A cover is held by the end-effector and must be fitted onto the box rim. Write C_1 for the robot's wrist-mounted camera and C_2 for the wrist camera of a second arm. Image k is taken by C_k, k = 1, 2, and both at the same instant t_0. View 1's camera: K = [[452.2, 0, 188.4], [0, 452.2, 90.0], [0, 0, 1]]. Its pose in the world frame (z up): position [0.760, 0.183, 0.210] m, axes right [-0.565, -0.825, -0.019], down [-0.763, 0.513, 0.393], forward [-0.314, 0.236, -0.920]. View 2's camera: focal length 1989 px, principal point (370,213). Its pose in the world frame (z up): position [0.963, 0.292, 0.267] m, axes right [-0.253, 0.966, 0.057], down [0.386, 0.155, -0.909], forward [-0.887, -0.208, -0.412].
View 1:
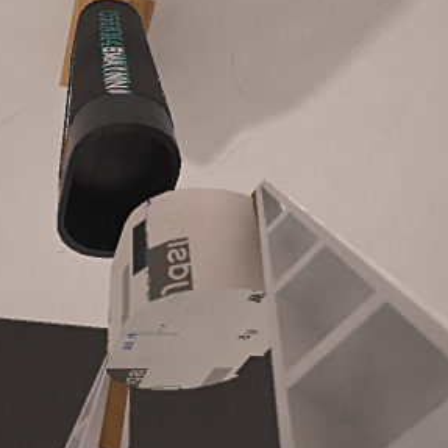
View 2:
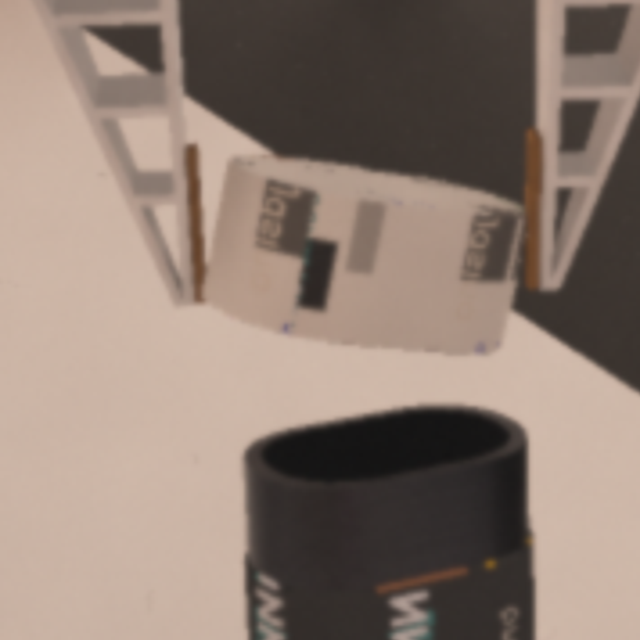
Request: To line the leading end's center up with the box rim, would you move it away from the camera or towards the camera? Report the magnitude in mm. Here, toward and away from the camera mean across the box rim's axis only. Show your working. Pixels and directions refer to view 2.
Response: View 2: leading end at (353,320), box rim at (386,443)
View 1: leading end at (186,250), box rim at (118,195)
Let g be the gap along the axis, d the offset away from view 2's camera, and s the offset to the right in view 2
s ≈ -4.3 mm
In view 2 it looks 19.1 mm out along the axis: 0.94 g + 0.34 d = 19.1
In view 1 it looks 14.7 mm across the axis (right is positive): 0.76 d - 0.65 s = 14.7
Solving: g = 14.7 mm, d = 15.7 mm
Answer: Towards, 15.7 mm

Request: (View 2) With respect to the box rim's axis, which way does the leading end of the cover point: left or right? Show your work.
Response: Leading end at (353,320)
20 mm back along its center line: (379,194)
If it were straight, that would be at (348,194)
The difference has a component of 30.5 px right
At about 6.56 px/mm, that's 30.5 / 6.56 = 4.6 mm
Its tail end leans asin(4.6 / 20) = 13° that way, so its leading end points left
Answer: Left

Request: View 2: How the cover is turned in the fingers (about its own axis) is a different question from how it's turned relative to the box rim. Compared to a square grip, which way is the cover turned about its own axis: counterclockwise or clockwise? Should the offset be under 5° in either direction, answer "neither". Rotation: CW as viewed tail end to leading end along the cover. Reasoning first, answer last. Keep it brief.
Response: Across its leading end, its midline runs from (212,307) to (483,332)
Square in the fingers, that would run from (200,292) to (504,348)
So it's rolled about 24° counterclockwise
Answer: Counterclockwise

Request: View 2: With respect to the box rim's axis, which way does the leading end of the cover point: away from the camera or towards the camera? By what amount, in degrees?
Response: Towards, 5°

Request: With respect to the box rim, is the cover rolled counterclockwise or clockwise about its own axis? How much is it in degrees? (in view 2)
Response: Counterclockwise, 2°
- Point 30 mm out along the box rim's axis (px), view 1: (126,293)
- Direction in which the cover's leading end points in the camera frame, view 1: [-0.09, -0.64, 0.76]
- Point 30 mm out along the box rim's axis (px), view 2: (379,247)
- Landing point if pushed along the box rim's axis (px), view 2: (356,410)
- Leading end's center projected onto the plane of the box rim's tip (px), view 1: (176,209)

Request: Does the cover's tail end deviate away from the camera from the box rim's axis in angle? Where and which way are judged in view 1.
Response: Yes
